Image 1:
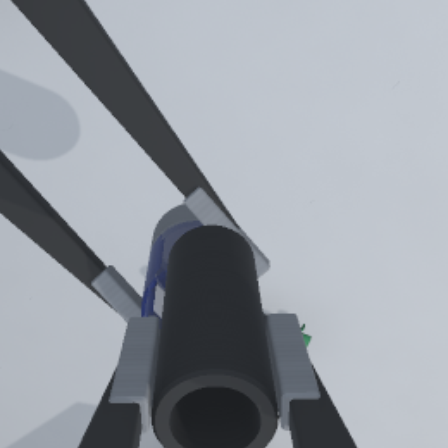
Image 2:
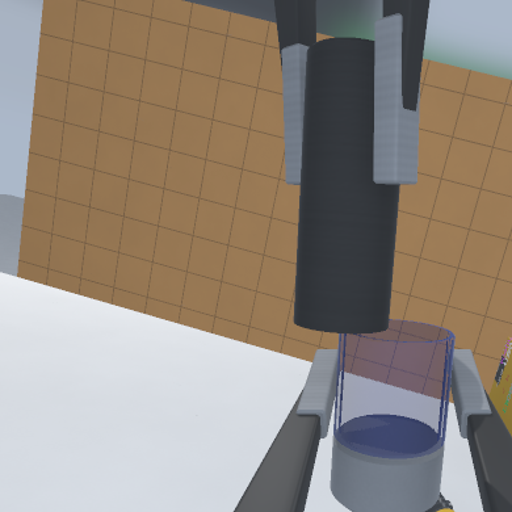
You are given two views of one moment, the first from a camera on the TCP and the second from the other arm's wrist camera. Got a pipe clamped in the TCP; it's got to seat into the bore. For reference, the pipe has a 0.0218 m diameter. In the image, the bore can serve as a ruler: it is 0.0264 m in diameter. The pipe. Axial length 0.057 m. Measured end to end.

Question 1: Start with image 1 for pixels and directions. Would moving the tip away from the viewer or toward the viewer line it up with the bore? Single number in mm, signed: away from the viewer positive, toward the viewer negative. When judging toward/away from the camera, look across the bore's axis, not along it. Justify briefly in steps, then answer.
Image 1: tip at x=211, y=264, bore at x=195, y=312
Image 2: tip at x=341, y=323, bore at x=397, y=329
Let g be the gap along the axis, d the offset away from image 1's camera, and s the offset to the right in image 1
s ≈ 4.1 mm
In image 1 it looks -11.9 mm out along the axis: 0.52 g + 0.85 d - 0.02 s = -11.9
In image 2 it looks 0.3 mm out along the axis: 0.98 g + 0.15 d + 0.13 s = 0.3
Solving: g = 2.1 mm, d = -15.2 mm
=> +15.2
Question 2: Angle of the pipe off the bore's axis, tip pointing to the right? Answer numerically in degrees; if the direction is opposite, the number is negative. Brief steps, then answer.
Tip at x=211, y=264
50 mm back along its center line: x=214, y=394
If it were straight, that would be at x=214, y=392
The difference has a component of 0.0 px to the left
At about 5.56 px/mm, that's 0.0 / 5.56 = 0.0 mm
Its rear end leans asin(0.0 / 50) = 0° that way
=> 0
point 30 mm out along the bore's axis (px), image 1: x=193, y=383
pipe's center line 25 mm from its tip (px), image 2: x=348, y=213
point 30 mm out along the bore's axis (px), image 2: x=407, y=206
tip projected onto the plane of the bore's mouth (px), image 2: x=341, y=332
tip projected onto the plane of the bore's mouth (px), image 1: x=211, y=261
